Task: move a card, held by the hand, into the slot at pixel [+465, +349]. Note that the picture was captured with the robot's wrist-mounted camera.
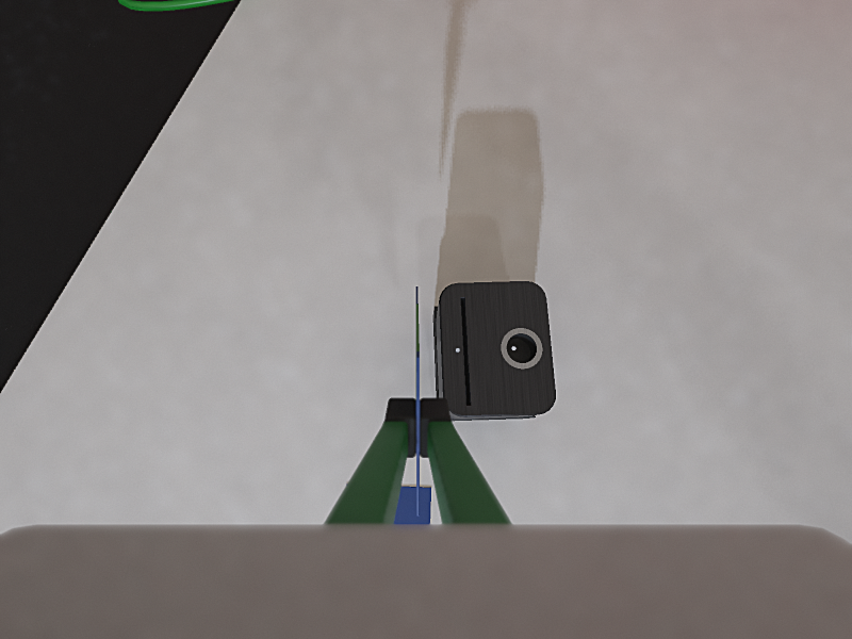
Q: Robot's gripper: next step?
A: Tilt the card's top 31° toward the top of the picture, pivoting on its bottom. Move the card 24.7 mm right and 1.3 mm toward the bottom of the picture. Then guide it straight in.
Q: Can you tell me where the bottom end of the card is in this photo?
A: (416, 341)
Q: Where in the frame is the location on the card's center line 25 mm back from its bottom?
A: (417, 362)
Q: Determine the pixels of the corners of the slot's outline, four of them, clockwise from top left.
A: (461, 298), (464, 298), (470, 404), (466, 404)
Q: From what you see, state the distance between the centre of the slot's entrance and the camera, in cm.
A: 23.8 cm
